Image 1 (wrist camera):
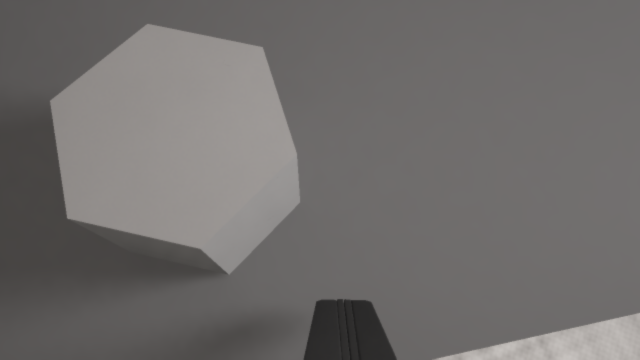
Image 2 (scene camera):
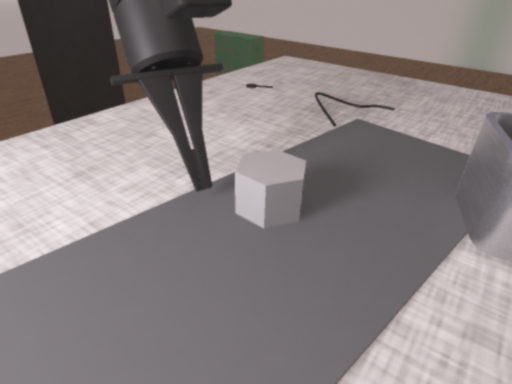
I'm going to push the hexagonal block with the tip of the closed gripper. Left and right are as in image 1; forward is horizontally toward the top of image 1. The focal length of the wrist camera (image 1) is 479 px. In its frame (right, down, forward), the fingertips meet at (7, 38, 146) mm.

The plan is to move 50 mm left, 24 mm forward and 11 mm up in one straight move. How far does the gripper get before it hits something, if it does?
About 30 mm
